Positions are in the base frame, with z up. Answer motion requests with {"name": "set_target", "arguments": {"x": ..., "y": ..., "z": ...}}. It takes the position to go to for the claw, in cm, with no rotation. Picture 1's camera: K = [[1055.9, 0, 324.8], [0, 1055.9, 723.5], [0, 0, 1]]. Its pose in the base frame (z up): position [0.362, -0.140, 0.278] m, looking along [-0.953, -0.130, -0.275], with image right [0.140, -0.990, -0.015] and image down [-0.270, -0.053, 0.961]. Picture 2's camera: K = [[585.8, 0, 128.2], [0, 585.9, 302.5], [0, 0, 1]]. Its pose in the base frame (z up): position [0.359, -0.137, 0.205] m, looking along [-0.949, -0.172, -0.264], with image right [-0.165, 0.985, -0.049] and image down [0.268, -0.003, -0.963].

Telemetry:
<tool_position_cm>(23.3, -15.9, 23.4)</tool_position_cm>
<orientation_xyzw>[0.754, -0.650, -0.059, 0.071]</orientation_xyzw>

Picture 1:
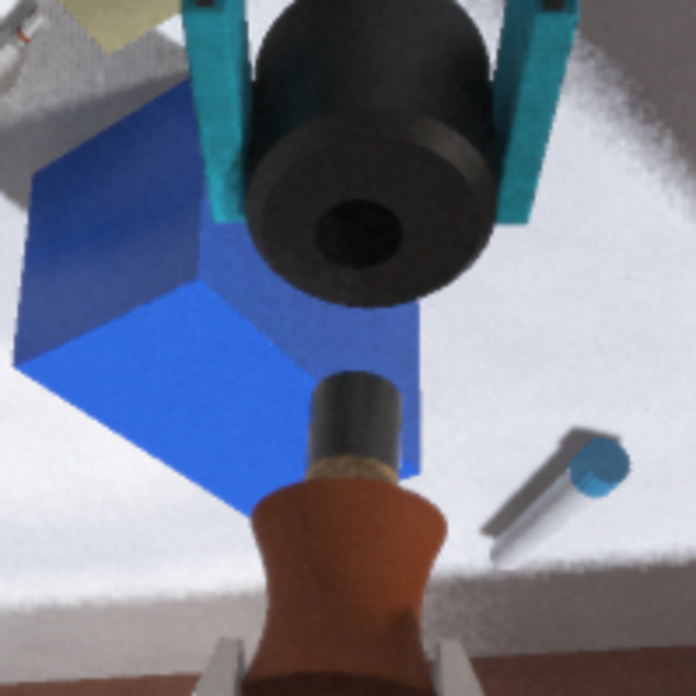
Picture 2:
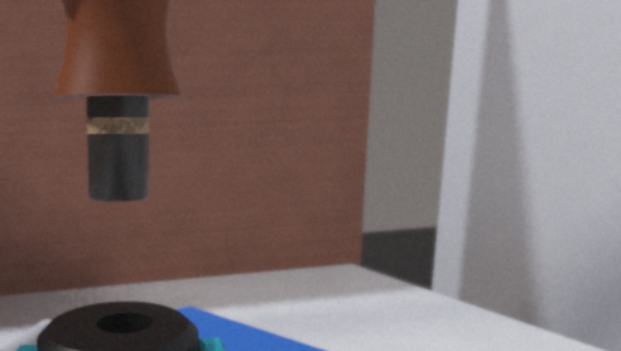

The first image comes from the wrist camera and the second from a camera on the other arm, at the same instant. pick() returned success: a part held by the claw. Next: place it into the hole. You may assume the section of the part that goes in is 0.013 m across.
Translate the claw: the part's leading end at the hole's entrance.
{"name": "set_target", "arguments": {"x": 23.1, "y": -15.9, "z": 20.5}}

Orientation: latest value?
[0.754, -0.650, -0.059, 0.071]
